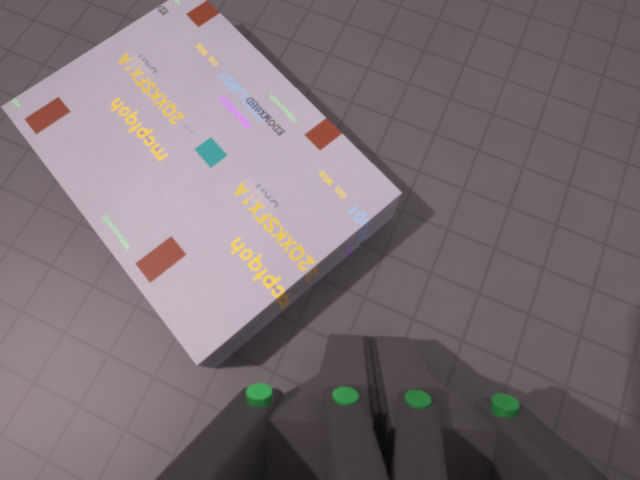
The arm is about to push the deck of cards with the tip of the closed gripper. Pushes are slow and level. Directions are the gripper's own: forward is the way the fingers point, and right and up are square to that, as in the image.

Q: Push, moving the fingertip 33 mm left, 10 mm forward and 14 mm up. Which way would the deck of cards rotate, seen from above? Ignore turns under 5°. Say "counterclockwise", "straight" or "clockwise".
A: clockwise
